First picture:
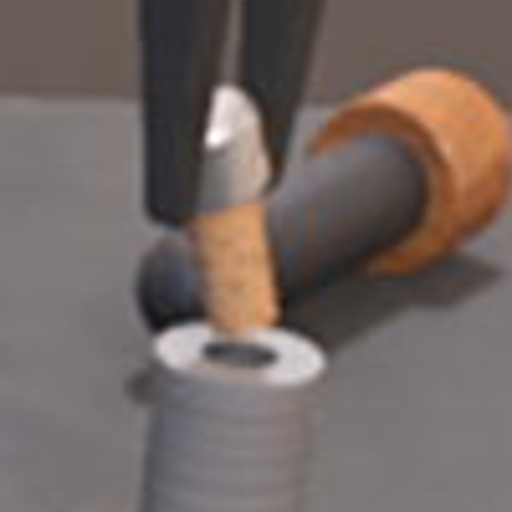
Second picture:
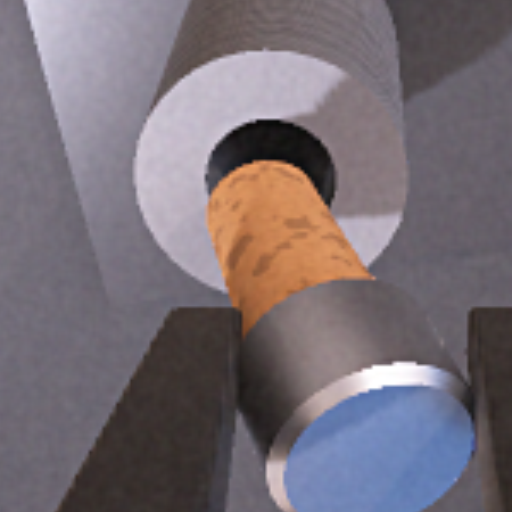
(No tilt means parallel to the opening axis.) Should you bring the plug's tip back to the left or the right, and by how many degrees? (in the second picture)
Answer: The right, 19°
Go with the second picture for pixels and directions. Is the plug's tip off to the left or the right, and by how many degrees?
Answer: The left, 19°
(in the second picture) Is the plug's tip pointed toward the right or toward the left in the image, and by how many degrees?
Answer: Toward the left, 19°
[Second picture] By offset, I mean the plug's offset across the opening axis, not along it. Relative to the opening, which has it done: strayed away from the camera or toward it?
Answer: away
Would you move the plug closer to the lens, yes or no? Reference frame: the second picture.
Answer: Yes
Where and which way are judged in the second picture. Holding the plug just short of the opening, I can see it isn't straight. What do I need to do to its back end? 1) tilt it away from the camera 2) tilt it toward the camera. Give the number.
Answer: 2
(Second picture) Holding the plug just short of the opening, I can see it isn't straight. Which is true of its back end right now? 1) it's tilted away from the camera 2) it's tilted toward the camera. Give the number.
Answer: 1
